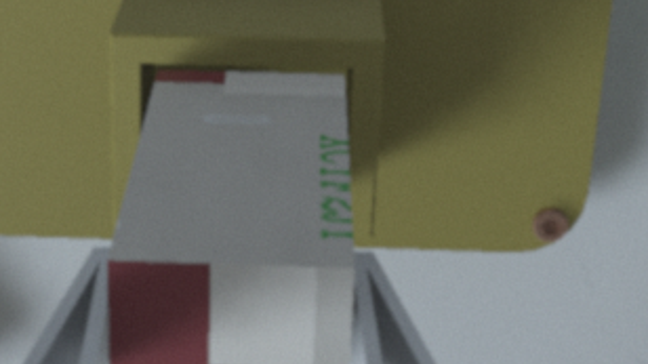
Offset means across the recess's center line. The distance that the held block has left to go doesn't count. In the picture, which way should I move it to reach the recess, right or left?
left
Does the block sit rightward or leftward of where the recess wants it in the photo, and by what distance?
Rightward, 0.6 mm
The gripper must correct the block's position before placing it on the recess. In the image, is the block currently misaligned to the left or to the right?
To the right
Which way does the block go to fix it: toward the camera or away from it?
Away from the camera, 1.6 mm.
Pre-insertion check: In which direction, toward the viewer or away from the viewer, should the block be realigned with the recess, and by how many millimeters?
Away from the viewer, 1.6 mm
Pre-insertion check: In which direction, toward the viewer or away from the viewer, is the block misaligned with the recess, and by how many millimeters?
Toward the viewer, 1.6 mm
